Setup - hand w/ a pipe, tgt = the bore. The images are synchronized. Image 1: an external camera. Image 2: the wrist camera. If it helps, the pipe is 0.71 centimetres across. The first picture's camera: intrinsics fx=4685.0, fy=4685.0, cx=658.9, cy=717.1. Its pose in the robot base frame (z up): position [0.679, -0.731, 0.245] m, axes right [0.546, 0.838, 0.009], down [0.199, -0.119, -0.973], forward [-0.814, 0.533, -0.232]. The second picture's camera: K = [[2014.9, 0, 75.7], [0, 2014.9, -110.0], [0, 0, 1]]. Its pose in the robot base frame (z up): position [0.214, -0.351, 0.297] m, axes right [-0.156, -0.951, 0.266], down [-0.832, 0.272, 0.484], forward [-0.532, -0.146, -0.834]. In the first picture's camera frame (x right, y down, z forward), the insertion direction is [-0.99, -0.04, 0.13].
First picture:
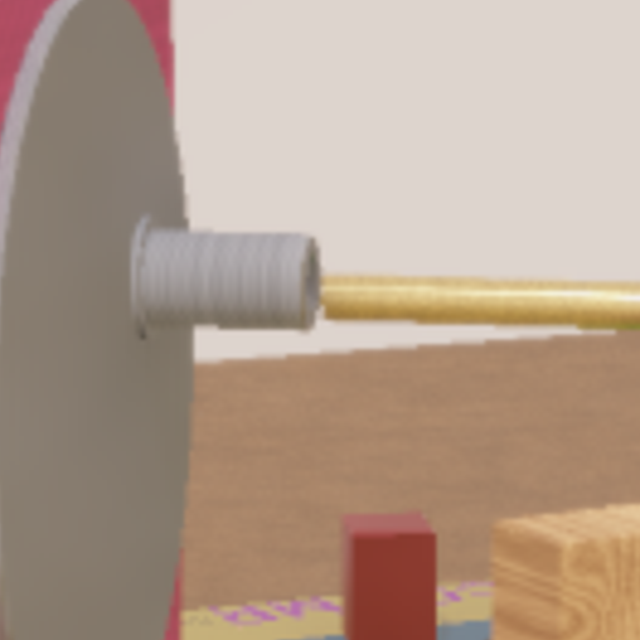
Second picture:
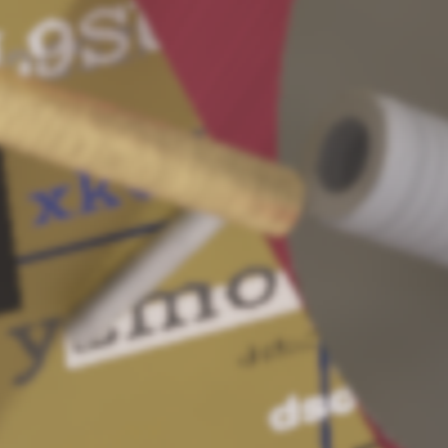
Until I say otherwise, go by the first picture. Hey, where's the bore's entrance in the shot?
(312,282)
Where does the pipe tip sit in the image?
(325,296)
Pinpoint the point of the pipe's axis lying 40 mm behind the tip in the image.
(591,304)
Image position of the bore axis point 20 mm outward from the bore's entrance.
(446,286)
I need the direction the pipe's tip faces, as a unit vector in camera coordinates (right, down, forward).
[-0.99, -0.04, 0.13]
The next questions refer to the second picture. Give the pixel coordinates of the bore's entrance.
(342,155)
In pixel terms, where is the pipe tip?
(281,202)
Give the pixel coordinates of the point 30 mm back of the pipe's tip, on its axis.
(42,119)
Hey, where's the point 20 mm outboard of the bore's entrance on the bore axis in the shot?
(185,97)
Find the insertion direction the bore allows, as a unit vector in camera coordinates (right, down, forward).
[0.82, 0.34, 0.46]
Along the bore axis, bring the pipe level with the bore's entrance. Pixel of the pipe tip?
(282,202)
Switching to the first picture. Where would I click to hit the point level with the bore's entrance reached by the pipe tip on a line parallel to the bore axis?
(324,296)
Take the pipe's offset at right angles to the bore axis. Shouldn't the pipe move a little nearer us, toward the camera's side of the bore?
Yes
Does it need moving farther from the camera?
No.
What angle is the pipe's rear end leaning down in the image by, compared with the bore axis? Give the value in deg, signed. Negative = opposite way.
0.0
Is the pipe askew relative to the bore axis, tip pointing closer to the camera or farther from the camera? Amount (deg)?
0.0°
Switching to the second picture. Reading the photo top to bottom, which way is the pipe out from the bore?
Toward the bottom
